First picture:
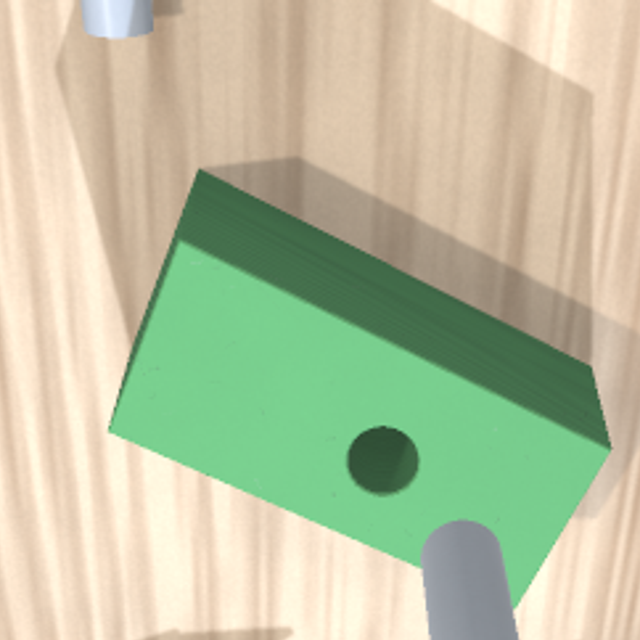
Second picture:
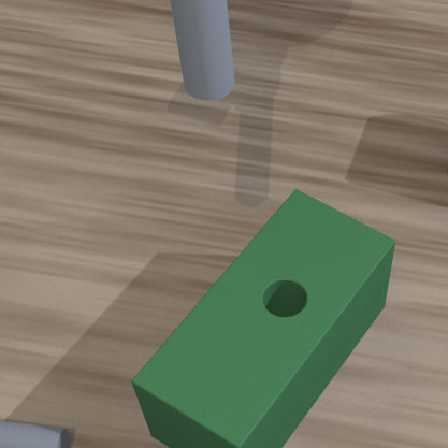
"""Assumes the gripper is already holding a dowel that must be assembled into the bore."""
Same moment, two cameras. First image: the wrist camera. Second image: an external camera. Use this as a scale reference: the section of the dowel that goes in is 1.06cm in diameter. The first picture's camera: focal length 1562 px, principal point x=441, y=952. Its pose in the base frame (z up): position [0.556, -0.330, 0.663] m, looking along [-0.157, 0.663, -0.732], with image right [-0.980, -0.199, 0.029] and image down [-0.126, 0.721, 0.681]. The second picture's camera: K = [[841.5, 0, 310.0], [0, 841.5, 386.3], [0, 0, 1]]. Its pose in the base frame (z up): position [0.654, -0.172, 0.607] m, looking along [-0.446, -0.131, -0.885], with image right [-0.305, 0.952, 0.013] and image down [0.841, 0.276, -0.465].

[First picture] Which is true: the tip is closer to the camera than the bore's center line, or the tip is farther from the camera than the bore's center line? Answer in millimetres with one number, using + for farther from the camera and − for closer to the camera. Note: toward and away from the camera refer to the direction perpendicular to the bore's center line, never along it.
-16
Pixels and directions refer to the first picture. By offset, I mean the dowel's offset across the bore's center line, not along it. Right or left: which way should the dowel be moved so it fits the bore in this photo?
left
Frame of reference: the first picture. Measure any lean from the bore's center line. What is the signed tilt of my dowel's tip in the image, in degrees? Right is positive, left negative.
-2°
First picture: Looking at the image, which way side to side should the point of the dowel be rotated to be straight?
Right
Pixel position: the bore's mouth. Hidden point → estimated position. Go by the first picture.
x=383, y=461
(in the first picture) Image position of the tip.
x=461, y=557
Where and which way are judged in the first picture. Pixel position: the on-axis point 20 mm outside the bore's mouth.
x=383, y=519
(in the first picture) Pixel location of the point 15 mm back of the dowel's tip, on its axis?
x=470, y=616
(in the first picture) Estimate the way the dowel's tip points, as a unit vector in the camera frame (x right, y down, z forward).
[-0.06, -0.66, 0.74]
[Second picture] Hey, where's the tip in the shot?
x=209, y=83
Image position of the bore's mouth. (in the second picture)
x=284, y=297
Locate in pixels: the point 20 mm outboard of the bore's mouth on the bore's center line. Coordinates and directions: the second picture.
x=283, y=252
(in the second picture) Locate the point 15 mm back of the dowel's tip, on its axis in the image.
x=201, y=20
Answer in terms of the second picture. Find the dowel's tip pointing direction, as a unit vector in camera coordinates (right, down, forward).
[0.00, 0.50, 0.87]
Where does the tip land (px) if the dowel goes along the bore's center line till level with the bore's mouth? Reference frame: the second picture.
x=230, y=260
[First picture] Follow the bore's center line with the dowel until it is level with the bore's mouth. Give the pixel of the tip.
x=446, y=364
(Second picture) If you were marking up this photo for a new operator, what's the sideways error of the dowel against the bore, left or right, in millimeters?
Left, 14 mm
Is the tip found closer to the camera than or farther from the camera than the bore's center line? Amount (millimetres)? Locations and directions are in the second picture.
Farther, 13 mm
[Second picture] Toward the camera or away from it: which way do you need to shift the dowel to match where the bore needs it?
Toward
